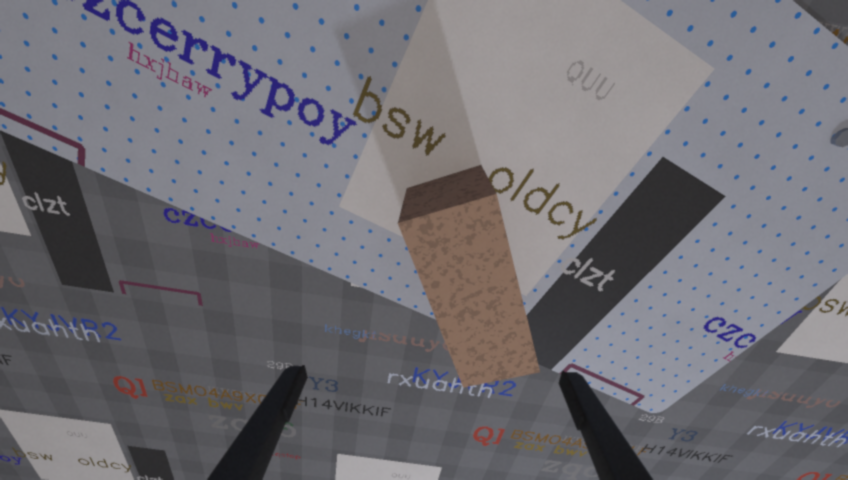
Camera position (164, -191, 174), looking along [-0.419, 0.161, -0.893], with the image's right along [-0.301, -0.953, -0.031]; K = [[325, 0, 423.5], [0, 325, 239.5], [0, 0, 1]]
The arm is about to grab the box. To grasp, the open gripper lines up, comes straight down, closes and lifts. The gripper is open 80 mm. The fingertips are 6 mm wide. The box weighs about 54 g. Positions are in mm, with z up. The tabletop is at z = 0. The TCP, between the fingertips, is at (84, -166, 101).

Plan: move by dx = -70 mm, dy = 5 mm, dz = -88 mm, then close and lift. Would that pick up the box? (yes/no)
no

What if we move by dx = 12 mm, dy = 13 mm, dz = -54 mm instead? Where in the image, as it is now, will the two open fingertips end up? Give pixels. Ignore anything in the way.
(310, 263) and (485, 265)

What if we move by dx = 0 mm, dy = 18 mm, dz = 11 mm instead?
(240, 412) and (510, 419)

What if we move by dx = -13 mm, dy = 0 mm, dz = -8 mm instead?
(330, 378) and (556, 383)

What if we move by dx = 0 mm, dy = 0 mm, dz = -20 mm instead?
(325, 328) and (541, 332)

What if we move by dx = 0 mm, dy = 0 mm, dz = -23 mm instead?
(327, 322) and (538, 326)

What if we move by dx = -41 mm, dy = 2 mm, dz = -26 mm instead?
(364, 388) and (545, 392)

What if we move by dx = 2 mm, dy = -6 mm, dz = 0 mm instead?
(320, 363) and (578, 368)

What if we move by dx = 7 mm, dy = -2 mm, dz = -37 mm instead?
(336, 286) and (531, 289)
